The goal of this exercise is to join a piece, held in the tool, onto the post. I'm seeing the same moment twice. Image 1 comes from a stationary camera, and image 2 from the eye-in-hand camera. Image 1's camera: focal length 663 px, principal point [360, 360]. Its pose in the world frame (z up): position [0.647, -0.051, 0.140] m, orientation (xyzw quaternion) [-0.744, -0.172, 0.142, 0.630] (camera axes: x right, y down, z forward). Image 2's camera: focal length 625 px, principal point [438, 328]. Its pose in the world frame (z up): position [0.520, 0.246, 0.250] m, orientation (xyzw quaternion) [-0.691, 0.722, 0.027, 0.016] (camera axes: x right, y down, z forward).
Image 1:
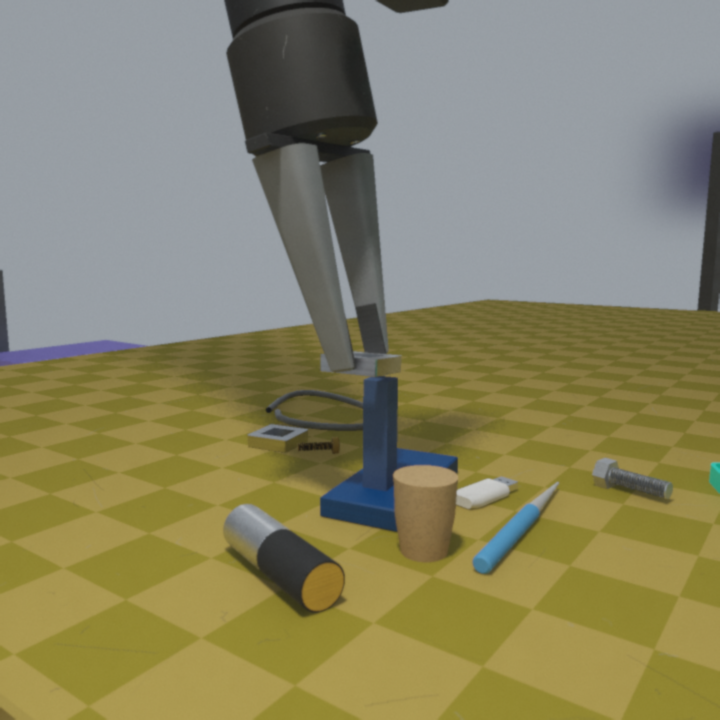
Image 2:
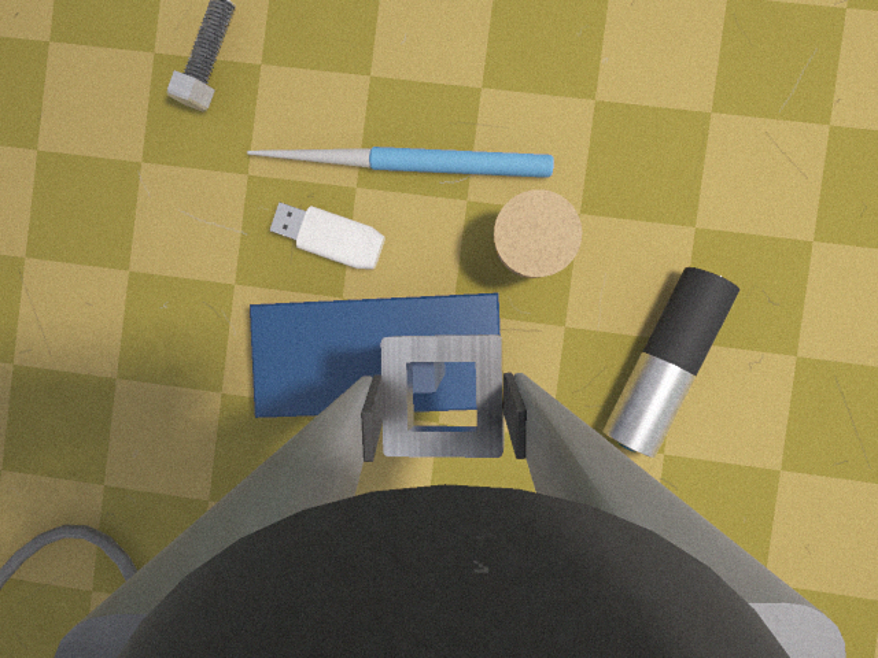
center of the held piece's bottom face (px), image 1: [361, 371]
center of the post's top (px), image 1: [380, 378]
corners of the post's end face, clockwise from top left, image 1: [363, 379], [374, 375], [398, 377], [387, 382]
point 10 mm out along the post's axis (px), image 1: [381, 360]
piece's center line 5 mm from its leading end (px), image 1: [361, 362]
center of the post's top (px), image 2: [409, 368]
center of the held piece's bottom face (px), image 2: [445, 392]
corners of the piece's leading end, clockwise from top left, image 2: [388, 336], [502, 334], [504, 450], [390, 449]
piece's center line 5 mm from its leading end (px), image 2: [443, 395]
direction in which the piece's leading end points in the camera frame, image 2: [0.14, -0.02, 0.99]
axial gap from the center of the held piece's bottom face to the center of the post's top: 4.7 mm
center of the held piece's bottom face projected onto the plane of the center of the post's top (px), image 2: [446, 390]
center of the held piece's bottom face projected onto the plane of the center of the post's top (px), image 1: [361, 380]
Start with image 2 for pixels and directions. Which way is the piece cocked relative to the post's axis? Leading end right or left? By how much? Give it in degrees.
4.8° right
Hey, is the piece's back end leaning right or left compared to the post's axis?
left
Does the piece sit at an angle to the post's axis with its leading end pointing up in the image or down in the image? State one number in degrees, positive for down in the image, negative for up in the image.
-0.1
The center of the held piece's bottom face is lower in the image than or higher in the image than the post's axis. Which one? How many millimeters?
6.3 mm lower
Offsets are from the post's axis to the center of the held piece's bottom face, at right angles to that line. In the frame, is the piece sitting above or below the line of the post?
Below
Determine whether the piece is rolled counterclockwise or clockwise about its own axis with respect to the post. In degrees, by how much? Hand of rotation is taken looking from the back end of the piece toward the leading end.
1.4° clockwise
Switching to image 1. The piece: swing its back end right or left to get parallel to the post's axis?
left
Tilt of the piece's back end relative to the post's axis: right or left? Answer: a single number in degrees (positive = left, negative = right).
-2.1
